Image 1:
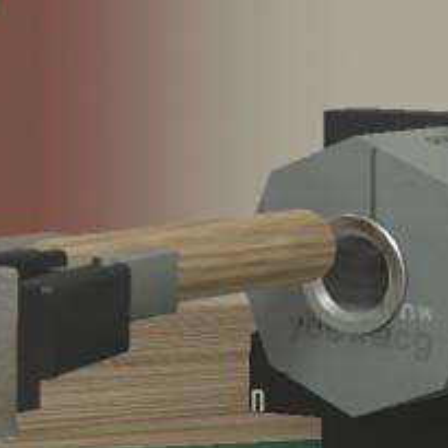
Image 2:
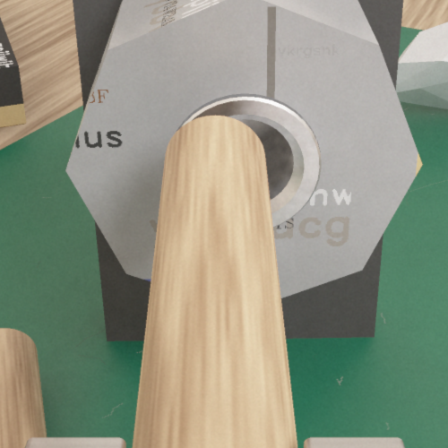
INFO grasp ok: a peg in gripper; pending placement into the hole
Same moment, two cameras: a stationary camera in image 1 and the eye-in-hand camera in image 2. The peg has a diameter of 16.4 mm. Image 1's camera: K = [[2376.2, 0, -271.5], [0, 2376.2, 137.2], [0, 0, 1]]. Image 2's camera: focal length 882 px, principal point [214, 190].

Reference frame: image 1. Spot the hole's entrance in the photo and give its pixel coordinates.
[350, 275]

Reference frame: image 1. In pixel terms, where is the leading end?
[306, 245]

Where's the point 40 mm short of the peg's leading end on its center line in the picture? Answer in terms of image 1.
[198, 260]

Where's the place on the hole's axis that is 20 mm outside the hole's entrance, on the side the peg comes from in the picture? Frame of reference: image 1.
[299, 283]

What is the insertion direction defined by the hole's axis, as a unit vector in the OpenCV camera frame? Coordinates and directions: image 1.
[0.74, -0.06, 0.67]

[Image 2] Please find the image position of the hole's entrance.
[244, 168]

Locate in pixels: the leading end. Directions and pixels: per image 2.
[215, 158]

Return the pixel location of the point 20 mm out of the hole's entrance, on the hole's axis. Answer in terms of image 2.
[248, 228]

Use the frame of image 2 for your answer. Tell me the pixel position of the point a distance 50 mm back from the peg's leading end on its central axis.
[215, 353]

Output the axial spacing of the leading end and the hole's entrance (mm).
9.6 mm

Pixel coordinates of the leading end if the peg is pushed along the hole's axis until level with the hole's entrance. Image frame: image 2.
[215, 132]

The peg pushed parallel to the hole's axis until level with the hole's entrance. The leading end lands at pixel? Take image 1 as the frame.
[331, 241]

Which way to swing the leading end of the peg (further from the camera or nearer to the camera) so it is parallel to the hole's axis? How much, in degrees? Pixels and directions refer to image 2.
Nearer, 1°

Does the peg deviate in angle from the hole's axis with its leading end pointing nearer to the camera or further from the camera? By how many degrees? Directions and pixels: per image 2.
Further, 1°

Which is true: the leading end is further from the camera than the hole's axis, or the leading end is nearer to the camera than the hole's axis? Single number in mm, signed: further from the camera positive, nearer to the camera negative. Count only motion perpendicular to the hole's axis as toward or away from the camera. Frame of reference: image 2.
-7.3

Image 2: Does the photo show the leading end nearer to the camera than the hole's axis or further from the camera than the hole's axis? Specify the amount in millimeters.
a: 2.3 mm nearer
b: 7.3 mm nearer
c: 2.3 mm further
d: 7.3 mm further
b

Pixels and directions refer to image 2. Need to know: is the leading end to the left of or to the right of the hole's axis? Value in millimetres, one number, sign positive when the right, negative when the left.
-4.9

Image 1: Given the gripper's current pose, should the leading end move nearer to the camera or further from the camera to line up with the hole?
Nearer

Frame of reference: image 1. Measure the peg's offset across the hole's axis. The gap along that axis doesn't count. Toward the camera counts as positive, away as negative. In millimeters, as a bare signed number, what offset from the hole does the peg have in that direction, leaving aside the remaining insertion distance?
-3.3
